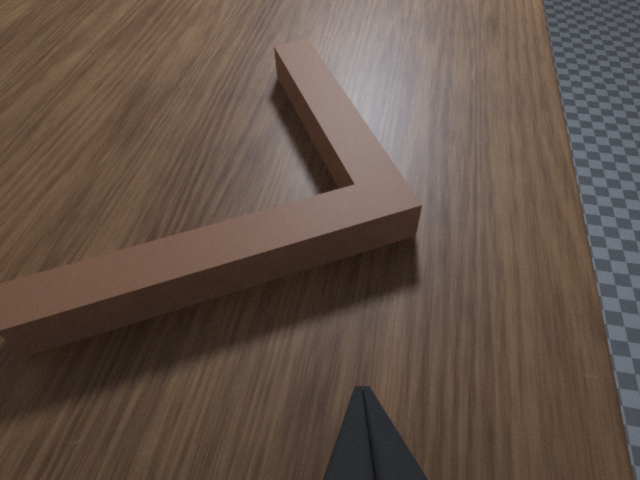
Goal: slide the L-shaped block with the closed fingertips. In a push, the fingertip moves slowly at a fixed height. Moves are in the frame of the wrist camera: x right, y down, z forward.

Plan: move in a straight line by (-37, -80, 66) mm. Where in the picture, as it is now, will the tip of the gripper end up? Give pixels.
(273, 180)

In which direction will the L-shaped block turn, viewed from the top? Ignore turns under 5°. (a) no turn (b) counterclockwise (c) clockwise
a

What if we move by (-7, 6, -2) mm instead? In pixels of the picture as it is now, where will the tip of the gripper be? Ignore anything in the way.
(340, 409)

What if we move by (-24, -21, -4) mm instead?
(291, 331)

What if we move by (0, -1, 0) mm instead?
(361, 387)

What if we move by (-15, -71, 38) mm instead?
(318, 194)
